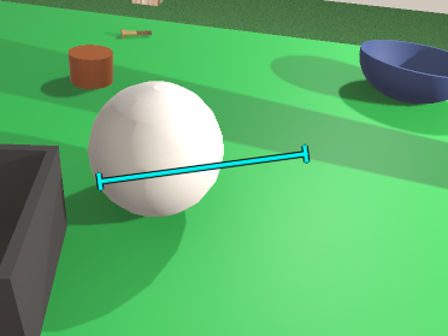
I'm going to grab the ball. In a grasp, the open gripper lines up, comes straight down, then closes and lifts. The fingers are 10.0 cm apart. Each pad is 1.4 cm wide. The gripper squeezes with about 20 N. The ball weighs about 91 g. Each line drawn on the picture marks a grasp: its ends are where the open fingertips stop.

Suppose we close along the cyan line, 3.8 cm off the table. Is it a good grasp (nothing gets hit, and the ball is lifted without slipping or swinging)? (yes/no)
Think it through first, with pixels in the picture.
Open fingertips: [99, 181] and [305, 153]
Way in: clear.
The fingers overlap it by 2.2 cm from their tips.
They meet a corner or a slope.
That's too steep for friction to hold.
Answer: no
